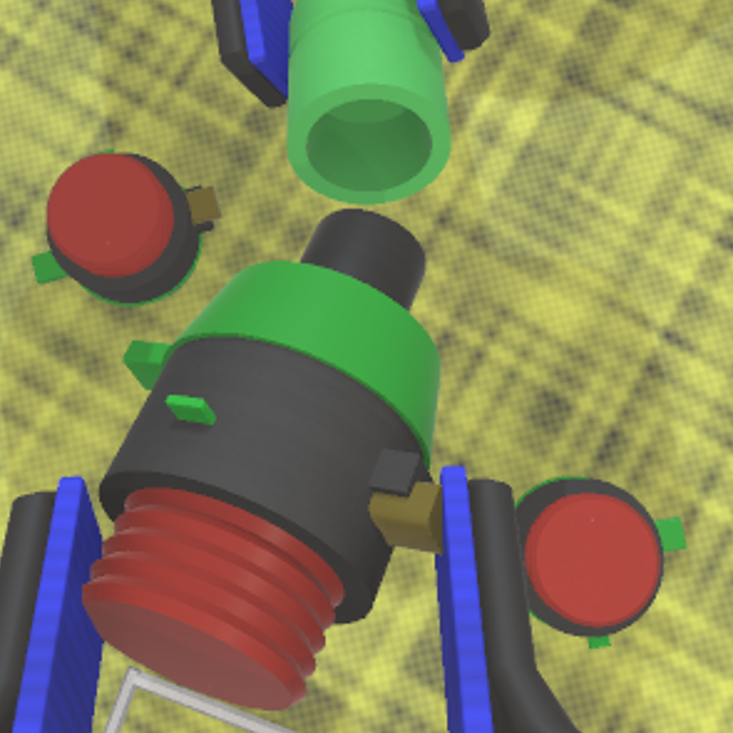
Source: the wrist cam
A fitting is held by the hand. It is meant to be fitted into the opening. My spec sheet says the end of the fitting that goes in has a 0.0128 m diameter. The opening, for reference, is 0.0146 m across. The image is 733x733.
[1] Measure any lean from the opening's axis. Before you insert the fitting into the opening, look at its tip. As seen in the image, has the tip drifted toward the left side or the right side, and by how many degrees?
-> The right side, 22.1 degrees
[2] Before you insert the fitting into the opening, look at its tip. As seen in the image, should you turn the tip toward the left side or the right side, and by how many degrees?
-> The left side, 22.1 degrees
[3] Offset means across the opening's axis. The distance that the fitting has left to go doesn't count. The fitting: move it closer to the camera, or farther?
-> Closer
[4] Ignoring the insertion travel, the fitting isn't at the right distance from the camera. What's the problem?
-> It's too far from the camera.
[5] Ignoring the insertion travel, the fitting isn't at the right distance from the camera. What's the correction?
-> Bring it closer to the camera.
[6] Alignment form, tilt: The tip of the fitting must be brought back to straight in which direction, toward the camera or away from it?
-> The tip must be brought back 4.6° away from the camera.
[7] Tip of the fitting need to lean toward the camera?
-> No
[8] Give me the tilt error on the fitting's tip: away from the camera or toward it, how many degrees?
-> Toward the camera, 4.6°
